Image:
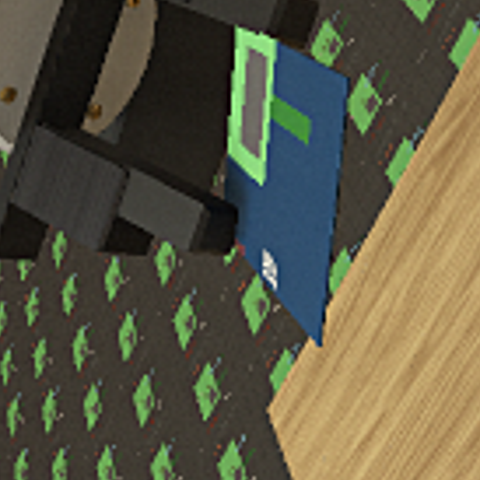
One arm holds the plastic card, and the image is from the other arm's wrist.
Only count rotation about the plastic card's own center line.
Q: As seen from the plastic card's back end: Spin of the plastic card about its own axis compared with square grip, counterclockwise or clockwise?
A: clockwise

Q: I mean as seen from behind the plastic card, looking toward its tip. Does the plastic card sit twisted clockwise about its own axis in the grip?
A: yes
